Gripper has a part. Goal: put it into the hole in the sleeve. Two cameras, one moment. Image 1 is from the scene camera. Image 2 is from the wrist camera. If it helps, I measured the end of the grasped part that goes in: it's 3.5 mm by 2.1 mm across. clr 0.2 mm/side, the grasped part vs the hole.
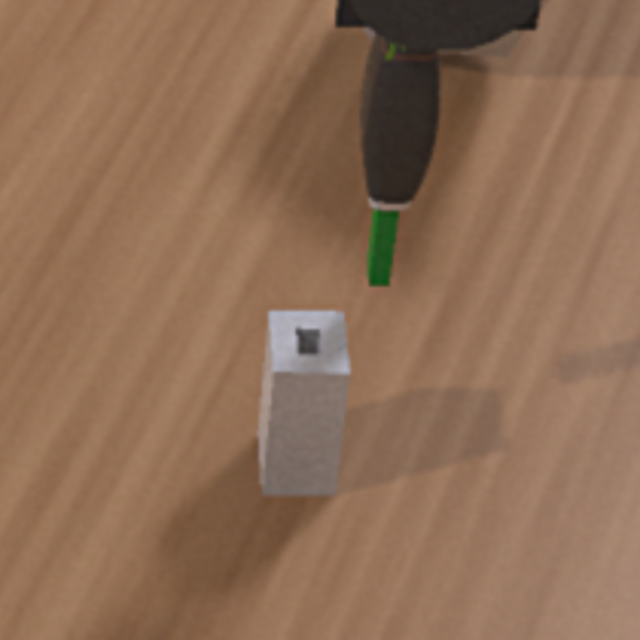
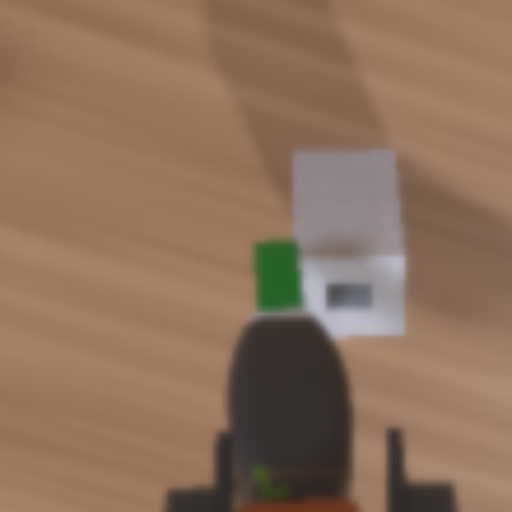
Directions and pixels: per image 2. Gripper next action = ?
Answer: Tilt the part's rear end 3° left, pivoting on its tip. Move the part 5.8 mm right and 7.1 mm farther from the camera. Then push it straight in.
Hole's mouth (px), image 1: (309, 341)
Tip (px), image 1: (377, 275)
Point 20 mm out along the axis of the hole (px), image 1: (325, 190)
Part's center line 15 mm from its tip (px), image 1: (392, 165)
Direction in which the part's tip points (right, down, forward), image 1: [-0.02, 0.69, 0.73]
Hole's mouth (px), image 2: (349, 297)
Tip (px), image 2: (276, 251)
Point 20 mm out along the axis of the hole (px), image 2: (356, 446)
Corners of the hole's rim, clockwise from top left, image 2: (325, 285), (373, 284), (373, 309), (325, 310)
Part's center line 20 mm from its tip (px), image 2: (288, 400)
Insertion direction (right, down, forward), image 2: [-0.02, -0.43, 0.90]
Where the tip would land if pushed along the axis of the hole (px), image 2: (276, 225)
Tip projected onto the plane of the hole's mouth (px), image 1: (374, 303)

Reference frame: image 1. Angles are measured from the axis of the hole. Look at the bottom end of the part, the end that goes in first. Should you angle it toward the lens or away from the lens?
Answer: toward

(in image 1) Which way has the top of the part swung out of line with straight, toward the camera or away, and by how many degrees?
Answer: Toward the camera, 3°
